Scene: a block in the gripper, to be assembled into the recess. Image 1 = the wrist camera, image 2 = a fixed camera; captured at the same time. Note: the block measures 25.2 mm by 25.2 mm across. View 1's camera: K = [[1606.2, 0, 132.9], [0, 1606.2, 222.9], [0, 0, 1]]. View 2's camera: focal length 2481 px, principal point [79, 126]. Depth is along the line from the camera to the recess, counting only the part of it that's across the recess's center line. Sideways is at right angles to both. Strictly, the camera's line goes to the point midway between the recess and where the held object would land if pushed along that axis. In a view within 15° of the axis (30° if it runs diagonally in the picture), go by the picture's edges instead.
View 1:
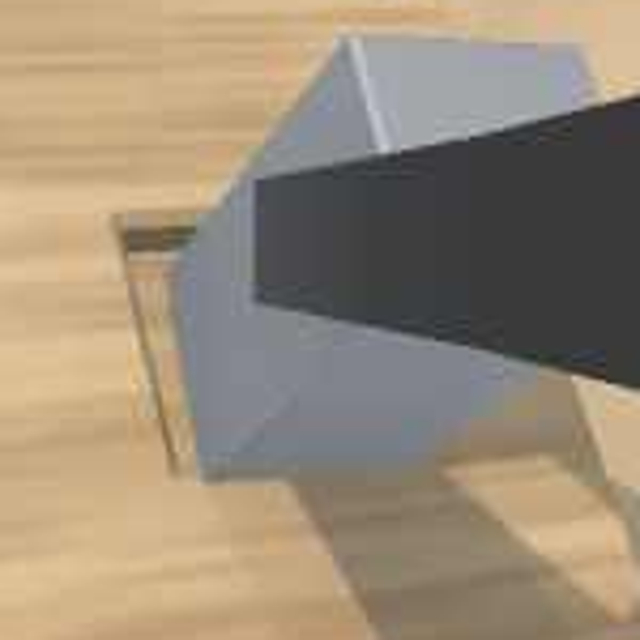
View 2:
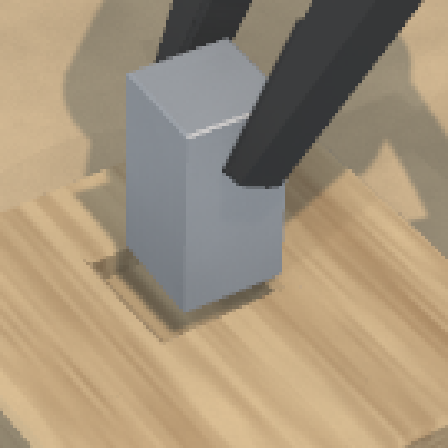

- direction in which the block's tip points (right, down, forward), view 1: [-0.32, 0.46, 0.83]
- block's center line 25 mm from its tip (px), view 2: [205, 177]
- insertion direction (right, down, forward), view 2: [0.01, 0.77, 0.64]
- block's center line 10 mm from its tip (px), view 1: [317, 338]
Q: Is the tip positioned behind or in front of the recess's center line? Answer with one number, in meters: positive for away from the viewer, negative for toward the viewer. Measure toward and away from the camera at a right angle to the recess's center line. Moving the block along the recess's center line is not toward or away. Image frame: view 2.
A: 0.0033
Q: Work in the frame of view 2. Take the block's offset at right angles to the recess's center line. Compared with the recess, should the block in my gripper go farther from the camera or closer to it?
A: It should go closer to the camera.
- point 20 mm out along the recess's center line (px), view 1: [342, 252]
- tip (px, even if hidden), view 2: [203, 262]
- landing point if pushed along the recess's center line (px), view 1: [281, 374]
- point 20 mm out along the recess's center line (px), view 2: [183, 204]
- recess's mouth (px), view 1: [269, 329]
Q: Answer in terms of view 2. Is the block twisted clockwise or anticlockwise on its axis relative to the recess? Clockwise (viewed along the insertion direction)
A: clockwise
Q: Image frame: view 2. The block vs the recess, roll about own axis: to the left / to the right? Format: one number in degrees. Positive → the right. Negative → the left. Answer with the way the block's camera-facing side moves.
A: -3
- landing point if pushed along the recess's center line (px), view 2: [203, 262]
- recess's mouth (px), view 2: [182, 271]
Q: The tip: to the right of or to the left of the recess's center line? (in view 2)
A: right
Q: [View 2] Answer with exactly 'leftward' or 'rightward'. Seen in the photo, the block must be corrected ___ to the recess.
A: leftward
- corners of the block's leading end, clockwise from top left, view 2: [130, 248], [221, 213], [277, 275], [184, 312]
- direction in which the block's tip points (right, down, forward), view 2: [0.01, 0.77, 0.64]
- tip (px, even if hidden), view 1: [282, 373]
